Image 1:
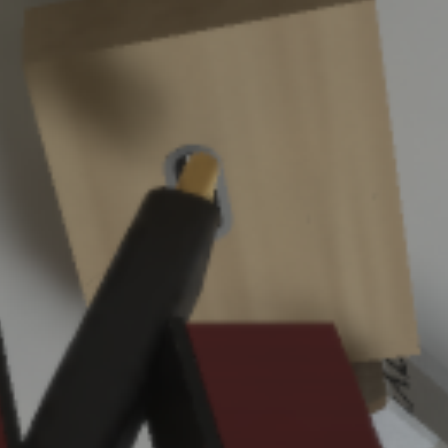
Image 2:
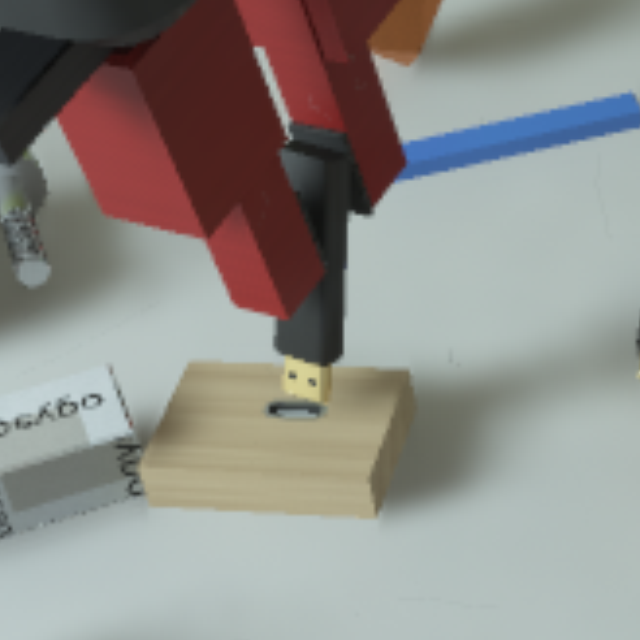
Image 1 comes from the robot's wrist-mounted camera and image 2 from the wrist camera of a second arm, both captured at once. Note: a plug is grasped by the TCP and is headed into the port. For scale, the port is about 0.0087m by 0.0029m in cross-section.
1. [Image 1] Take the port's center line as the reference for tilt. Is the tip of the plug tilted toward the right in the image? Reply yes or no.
yes
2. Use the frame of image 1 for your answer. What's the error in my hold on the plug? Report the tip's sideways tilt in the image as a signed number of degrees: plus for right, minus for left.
16°
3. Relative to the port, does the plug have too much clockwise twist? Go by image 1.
Yes.
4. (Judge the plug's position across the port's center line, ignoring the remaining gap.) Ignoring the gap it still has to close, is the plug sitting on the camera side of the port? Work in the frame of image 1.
Yes
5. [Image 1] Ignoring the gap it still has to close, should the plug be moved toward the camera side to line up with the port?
No
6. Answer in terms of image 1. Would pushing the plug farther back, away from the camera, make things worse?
No
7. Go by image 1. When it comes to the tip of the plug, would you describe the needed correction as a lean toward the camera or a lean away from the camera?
Toward
